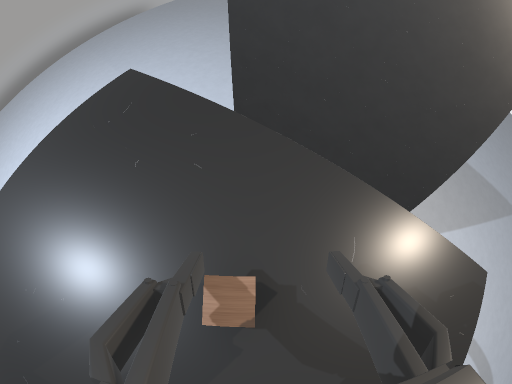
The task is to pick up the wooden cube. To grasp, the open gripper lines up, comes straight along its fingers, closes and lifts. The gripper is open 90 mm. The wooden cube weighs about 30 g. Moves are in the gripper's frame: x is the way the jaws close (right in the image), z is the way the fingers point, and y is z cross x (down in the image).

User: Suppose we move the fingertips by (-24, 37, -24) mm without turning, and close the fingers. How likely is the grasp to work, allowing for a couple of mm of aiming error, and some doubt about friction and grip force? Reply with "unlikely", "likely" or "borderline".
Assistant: borderline

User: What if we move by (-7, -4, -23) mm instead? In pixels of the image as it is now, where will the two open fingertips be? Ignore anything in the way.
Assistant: (184, 272) and (328, 272)

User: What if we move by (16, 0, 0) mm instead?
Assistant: (225, 262) and (346, 260)

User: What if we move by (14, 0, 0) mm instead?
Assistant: (223, 262) and (344, 260)
